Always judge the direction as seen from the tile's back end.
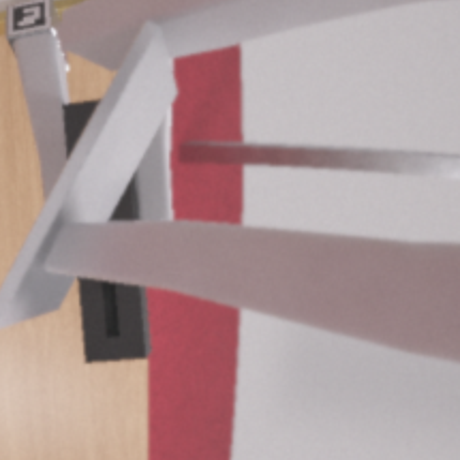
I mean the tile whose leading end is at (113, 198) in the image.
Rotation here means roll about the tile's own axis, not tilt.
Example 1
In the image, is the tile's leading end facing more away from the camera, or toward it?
Away
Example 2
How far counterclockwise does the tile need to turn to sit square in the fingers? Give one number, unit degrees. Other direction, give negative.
26
